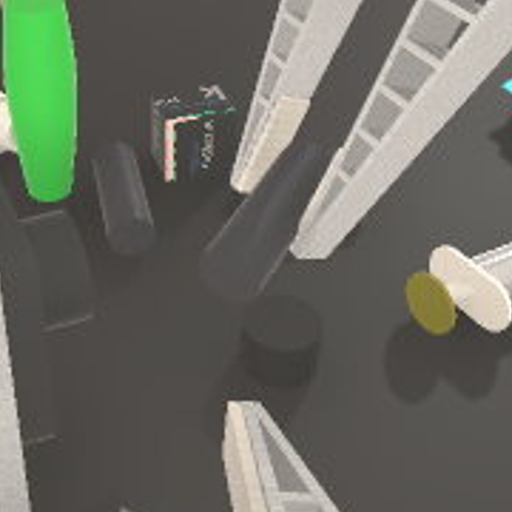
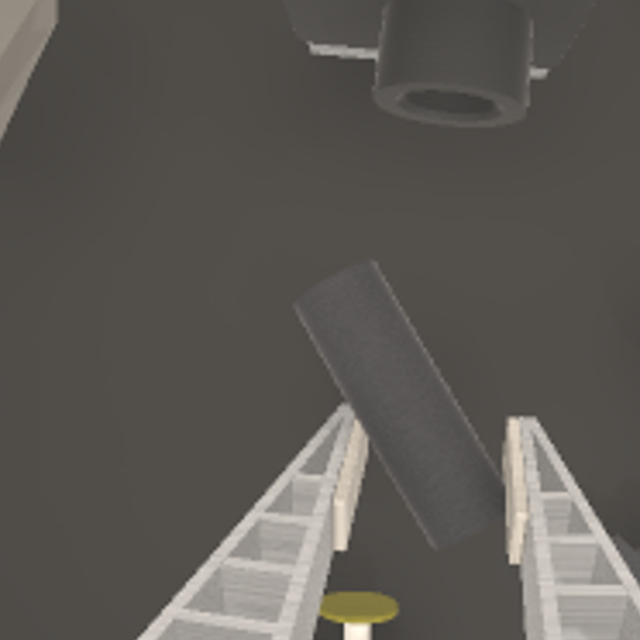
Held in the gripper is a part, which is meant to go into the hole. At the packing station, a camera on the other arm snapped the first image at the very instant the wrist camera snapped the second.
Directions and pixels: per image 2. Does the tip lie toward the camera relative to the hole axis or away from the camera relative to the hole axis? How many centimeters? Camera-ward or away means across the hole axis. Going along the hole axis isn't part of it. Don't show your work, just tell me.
0.3 cm away
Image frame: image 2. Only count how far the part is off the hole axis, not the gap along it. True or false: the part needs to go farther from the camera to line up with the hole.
False
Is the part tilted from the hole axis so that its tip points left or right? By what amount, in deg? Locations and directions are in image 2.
36 degrees left
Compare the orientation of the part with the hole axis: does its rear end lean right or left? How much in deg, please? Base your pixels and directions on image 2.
36 degrees right
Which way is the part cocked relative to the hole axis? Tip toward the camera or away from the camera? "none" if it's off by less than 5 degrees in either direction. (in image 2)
Away
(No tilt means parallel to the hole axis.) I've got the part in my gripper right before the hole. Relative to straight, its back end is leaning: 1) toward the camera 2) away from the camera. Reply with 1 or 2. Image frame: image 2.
1
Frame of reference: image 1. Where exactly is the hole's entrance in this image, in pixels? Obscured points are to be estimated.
(75, 263)
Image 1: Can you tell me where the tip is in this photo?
(228, 276)
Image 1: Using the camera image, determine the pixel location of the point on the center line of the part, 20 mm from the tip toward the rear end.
(263, 227)
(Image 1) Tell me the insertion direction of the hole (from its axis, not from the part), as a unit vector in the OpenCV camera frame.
[-0.94, 0.22, -0.25]
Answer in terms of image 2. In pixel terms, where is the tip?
(334, 284)
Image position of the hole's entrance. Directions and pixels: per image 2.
(449, 106)
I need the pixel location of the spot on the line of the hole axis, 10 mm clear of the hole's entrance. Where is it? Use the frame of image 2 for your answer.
(443, 161)
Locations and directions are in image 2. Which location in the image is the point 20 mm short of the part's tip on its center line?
(391, 384)
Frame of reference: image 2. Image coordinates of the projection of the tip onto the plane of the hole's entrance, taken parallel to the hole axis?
(356, 100)
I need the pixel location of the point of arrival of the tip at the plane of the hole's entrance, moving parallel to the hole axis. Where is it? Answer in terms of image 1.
(99, 313)
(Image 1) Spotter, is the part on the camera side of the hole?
Yes
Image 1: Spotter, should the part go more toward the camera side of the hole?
No
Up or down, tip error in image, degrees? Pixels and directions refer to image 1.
Down 28°
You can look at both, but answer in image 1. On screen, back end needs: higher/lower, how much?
Lower, 28°
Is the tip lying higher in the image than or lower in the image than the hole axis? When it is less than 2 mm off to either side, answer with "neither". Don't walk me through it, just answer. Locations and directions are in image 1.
Lower
